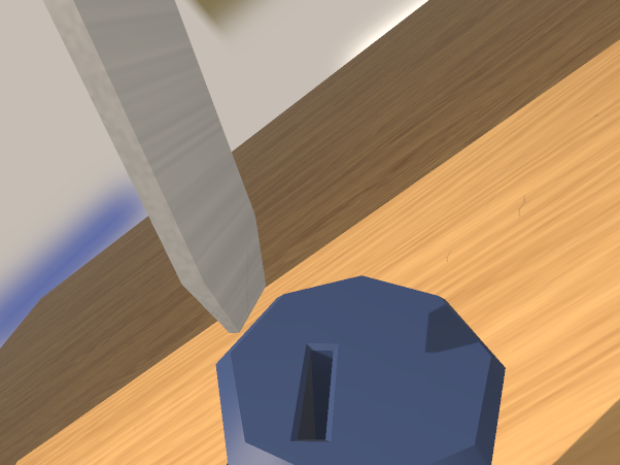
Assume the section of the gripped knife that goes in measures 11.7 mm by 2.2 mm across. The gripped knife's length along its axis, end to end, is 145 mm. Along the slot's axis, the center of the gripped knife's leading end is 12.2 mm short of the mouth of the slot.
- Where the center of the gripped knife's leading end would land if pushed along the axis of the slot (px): [259, 388]

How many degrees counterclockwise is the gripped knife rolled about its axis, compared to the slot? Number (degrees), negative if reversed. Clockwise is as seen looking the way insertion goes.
-9

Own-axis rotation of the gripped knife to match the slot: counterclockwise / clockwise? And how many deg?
Counterclockwise, 9°
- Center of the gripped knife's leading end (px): [249, 308]

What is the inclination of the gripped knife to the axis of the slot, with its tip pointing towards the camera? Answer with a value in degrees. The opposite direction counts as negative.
4

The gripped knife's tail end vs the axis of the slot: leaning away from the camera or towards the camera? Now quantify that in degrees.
Away, 4°
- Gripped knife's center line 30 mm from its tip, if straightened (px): [209, 5]

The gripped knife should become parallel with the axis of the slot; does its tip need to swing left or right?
Left

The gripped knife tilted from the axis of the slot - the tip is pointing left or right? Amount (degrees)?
Right, 13°
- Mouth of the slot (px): [317, 386]
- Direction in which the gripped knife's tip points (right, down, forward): [0.22, 0.89, 0.40]
